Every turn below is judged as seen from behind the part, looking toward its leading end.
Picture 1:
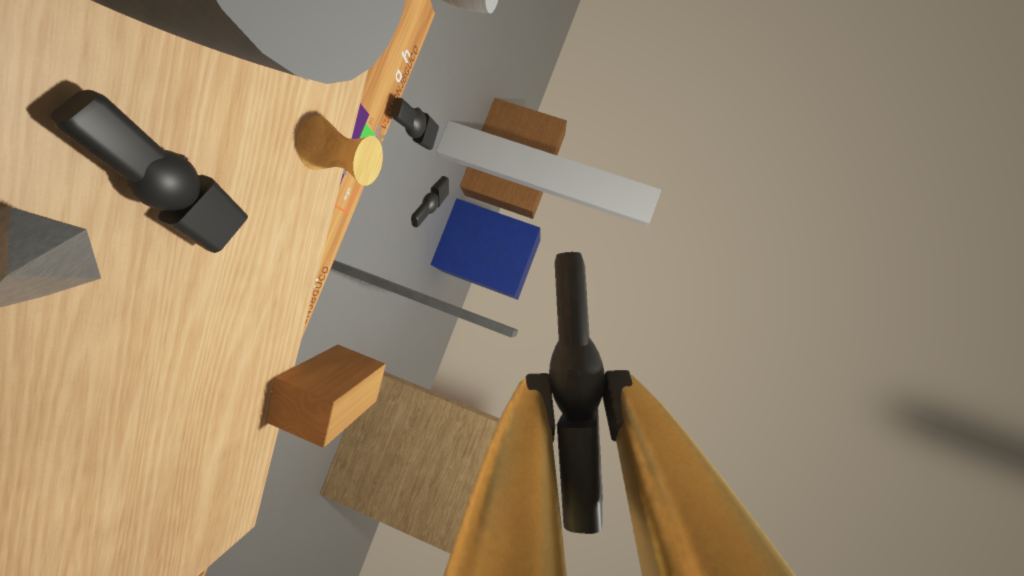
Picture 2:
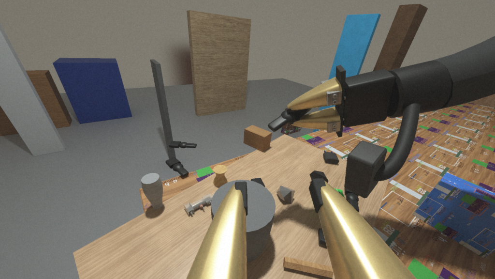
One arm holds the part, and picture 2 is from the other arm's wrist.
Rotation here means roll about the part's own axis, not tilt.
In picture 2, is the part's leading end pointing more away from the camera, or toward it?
toward

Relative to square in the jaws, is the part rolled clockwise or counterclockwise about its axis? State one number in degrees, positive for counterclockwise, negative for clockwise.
+13.1
